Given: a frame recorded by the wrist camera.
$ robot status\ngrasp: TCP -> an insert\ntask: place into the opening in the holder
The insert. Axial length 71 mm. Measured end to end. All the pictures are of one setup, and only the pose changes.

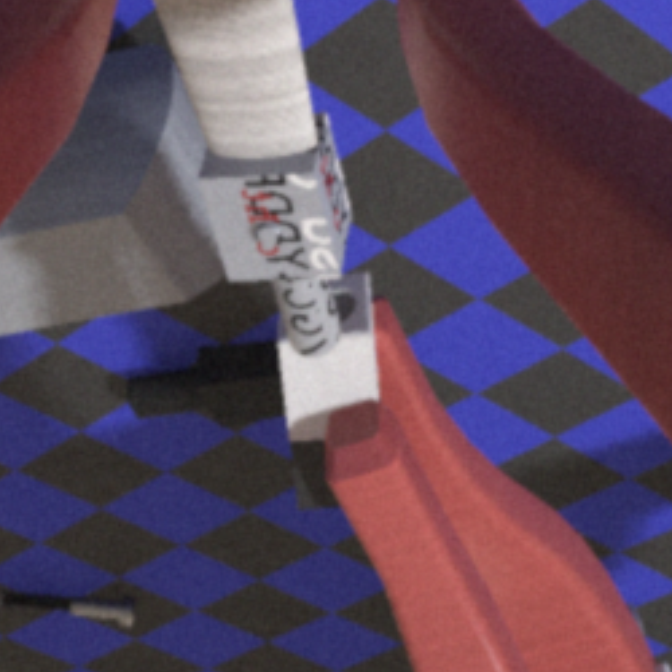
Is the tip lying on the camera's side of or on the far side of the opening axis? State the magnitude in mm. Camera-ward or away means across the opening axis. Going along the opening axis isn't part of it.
5 mm to the camera's side
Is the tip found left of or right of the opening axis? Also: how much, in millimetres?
1 mm left
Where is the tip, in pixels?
[315, 337]
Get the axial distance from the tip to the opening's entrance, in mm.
1

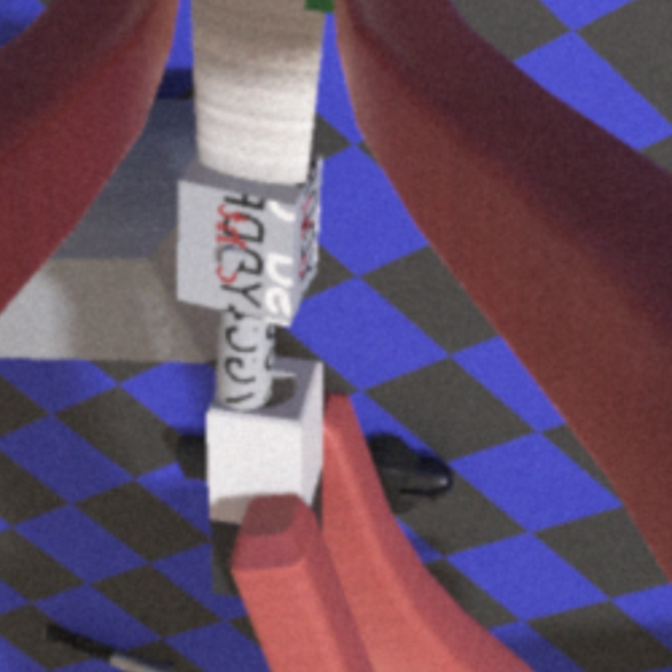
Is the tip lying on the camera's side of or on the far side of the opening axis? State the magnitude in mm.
5 mm to the camera's side
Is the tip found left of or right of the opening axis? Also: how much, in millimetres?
2 mm left
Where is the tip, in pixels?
[244, 390]
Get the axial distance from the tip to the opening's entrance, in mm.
3

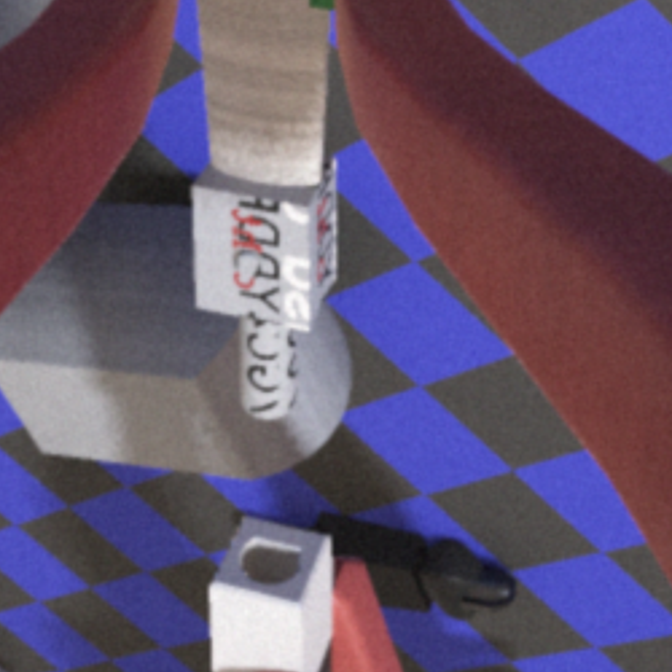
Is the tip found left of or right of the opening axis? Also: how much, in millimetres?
0 mm
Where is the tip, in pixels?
[268, 400]
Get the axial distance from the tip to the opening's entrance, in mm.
20

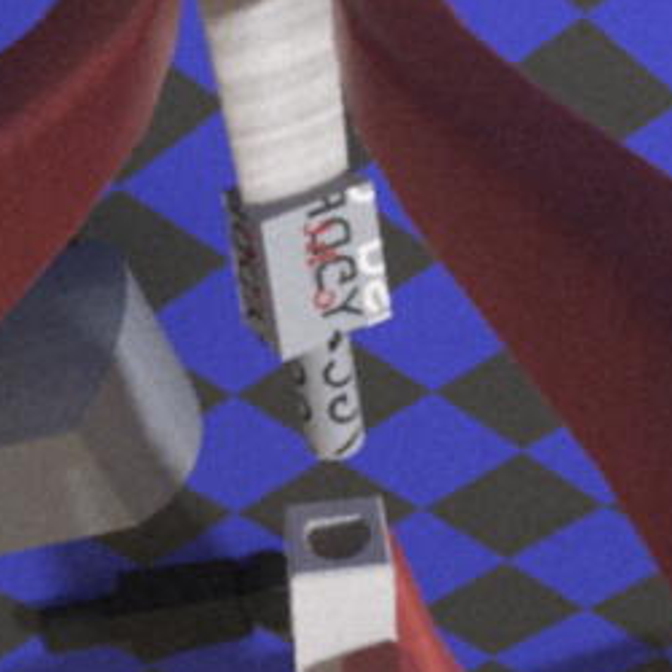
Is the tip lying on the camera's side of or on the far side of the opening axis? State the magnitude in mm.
2 mm to the camera's side
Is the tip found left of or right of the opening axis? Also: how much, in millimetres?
0 mm
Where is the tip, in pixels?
[335, 442]
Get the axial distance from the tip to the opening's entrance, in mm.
13

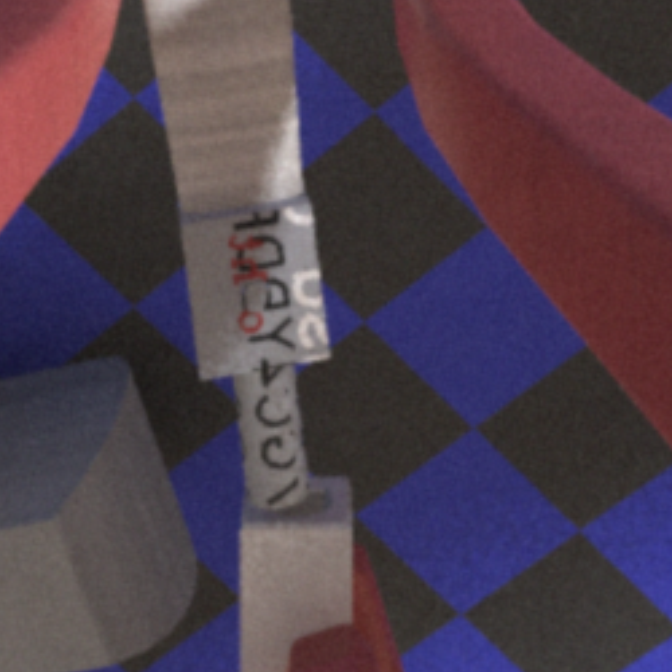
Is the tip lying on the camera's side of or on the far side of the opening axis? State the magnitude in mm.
4 mm to the camera's side
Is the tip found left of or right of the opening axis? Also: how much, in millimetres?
2 mm left
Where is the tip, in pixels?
[278, 494]
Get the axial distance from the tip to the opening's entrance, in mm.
2
